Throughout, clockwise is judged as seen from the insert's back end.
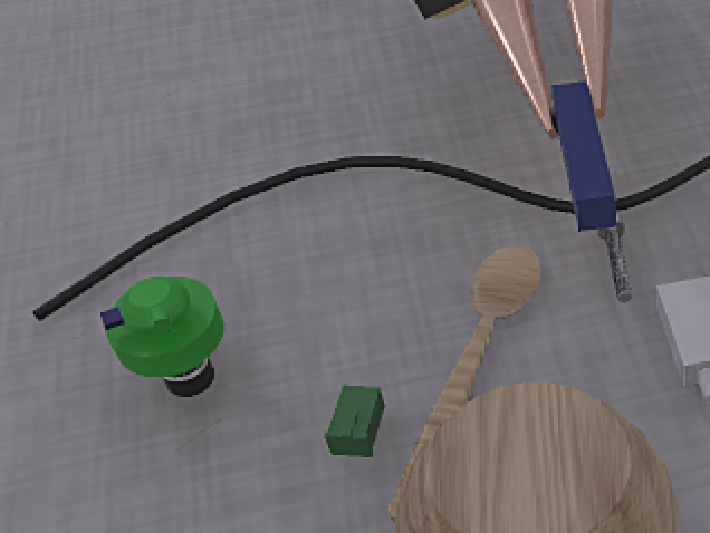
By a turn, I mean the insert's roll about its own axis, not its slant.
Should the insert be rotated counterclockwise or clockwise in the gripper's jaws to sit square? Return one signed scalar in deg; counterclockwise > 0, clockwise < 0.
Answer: -19
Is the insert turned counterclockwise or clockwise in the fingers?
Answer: counterclockwise
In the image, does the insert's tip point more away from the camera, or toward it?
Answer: toward
